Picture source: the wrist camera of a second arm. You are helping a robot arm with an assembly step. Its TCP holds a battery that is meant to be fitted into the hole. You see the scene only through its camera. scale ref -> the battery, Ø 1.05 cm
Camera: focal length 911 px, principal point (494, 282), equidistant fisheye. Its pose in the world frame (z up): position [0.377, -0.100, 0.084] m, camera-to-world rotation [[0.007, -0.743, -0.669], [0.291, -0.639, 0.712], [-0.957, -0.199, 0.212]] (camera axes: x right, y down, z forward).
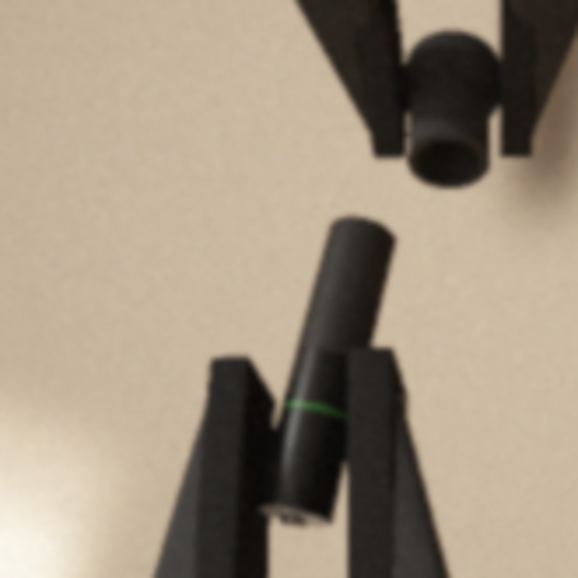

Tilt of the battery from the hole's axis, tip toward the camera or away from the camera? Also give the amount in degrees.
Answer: 8 deg toward
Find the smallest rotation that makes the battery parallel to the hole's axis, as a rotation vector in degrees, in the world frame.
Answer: [9, -4, 6]
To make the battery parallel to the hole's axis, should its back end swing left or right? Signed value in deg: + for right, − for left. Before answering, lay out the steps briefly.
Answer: Tip at (363, 232)
30 mm back along its center line: (316, 419)
If it were straight, that would be at (346, 412)
The difference has a component of 31.3 px left
At about 7.36 px/mm, that's 31.3 / 7.36 = 4.3 mm
Its back end leans asin(4.3 / 30) = 8° that way, so its tip points right
Answer: 8
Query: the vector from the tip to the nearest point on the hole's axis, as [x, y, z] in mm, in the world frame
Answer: [-3.2, 4.4, -11.5]
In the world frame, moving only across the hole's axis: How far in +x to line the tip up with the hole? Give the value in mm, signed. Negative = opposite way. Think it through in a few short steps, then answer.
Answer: Move right ≈ 12.6 mm, along [-0.11, 0.32, -0.94]
Move away from the camera ≈ 1.9 mm, along [-0.97, 0.19, 0.18]
x: 12.6 × -0.11 + 1.9 × -0.97 = -3.2 mm
Answer: -3.2
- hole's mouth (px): (448, 162)
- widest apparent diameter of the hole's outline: 66 px
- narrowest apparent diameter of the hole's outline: 44 px
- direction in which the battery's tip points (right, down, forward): [0.16, -0.88, 0.45]
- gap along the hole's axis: 17.1 mm
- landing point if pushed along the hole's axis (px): (372, 149)
